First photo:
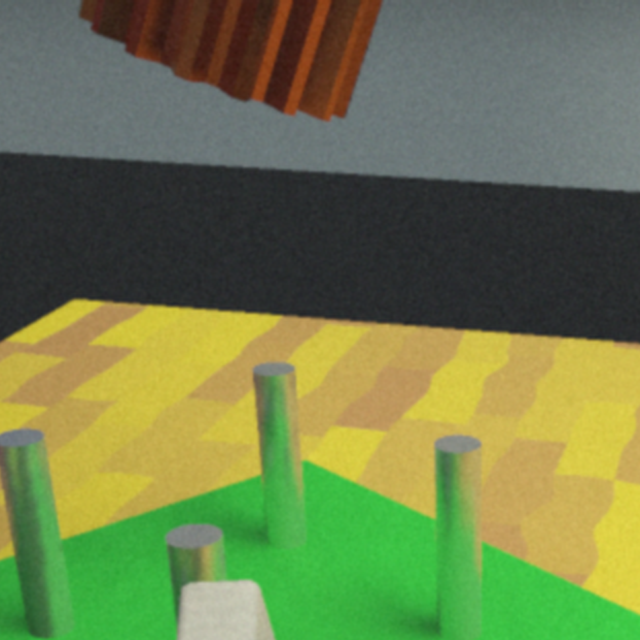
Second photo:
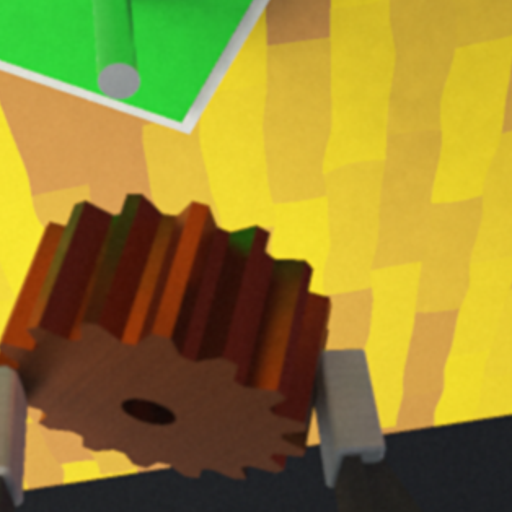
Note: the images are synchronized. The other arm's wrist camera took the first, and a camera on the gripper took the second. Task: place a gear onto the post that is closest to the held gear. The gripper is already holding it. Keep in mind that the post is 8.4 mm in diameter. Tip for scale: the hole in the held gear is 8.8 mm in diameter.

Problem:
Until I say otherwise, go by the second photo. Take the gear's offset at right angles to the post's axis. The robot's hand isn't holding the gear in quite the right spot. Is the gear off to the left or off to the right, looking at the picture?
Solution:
It's off to the right.

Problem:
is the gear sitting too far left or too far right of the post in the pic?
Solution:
too far right

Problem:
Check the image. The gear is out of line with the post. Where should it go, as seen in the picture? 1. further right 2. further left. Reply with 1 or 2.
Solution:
2

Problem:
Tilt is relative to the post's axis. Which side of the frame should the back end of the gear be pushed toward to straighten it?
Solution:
Right

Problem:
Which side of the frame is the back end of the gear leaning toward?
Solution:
Left

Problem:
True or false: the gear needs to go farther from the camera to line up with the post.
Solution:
False

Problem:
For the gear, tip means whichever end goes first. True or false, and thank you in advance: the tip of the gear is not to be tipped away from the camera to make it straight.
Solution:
False

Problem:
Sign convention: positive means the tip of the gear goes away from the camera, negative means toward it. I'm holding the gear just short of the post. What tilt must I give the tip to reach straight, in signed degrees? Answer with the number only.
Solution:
7
